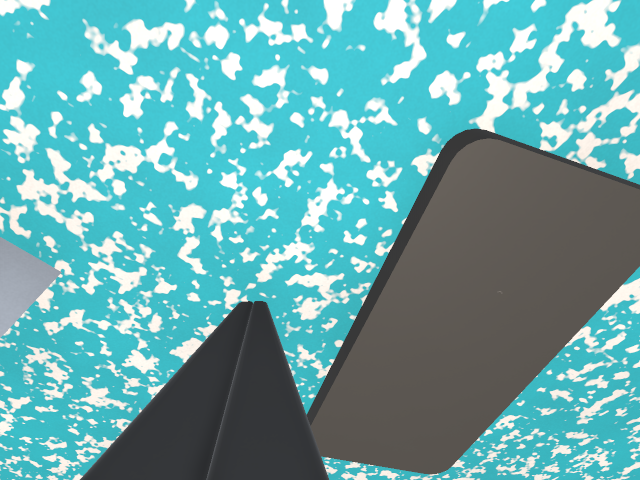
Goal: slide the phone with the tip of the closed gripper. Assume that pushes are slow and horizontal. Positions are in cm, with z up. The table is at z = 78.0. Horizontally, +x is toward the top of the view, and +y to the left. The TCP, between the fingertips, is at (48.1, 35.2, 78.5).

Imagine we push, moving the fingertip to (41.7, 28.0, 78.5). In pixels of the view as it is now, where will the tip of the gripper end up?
(437, 416)

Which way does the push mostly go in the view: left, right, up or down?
right

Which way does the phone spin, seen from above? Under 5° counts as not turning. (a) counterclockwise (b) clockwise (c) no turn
a
